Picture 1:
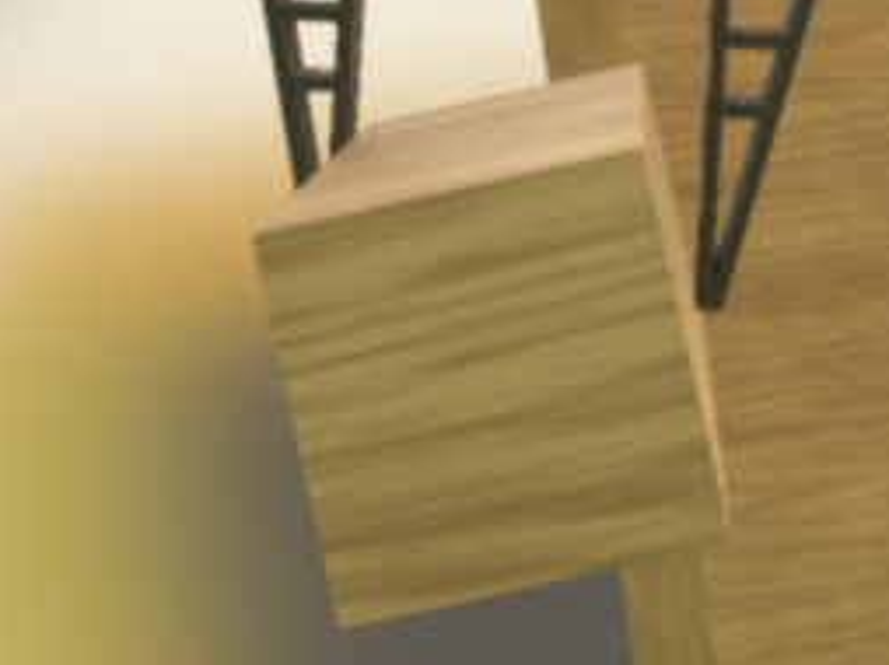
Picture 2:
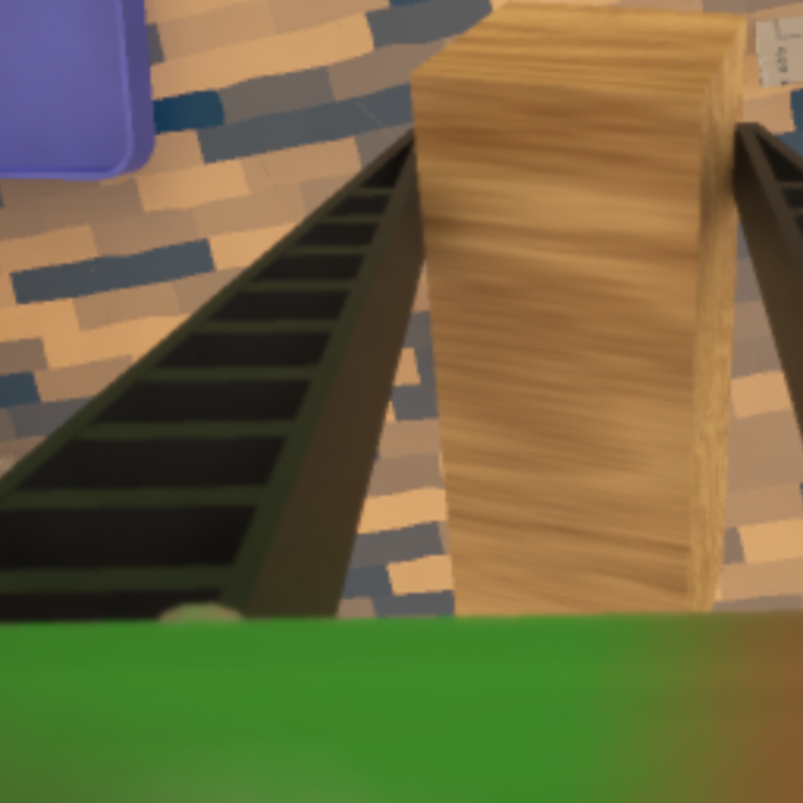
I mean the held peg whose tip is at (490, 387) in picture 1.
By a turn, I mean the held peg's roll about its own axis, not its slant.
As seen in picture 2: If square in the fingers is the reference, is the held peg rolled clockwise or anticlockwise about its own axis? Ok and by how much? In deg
16 degrees clockwise
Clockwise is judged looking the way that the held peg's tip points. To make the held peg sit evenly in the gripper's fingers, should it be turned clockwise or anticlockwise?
Anticlockwise
